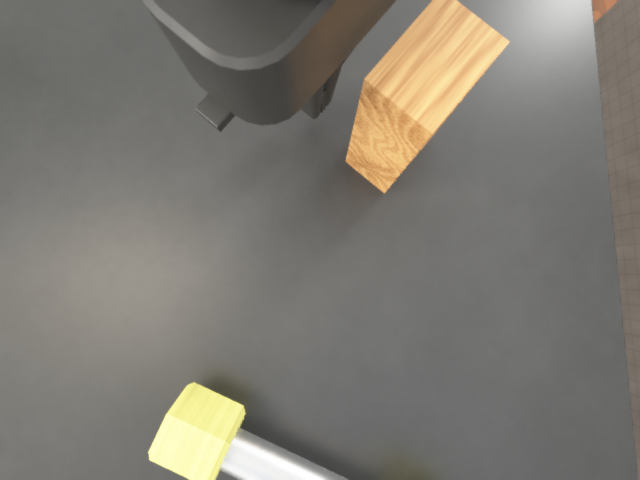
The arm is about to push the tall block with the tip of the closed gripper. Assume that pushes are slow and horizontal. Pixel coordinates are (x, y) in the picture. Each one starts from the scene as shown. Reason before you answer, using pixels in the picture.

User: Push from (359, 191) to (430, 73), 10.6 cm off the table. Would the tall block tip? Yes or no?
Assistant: Center of mass: (405, 117)
The push is 10.6 cm up, and the edge of the base is 2.5 cm past the center of mass.
Tipping takes table friction over about 0.2, and most tables have more.
Answer: Yes

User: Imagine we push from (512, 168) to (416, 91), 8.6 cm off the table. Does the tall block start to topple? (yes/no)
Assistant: Center of mass: (405, 117)
The push is 8.6 cm up, and the edge of the base is 1.7 cm past the center of mass.
Tipping takes table friction over about 0.2, and most tables have more.
Answer: yes
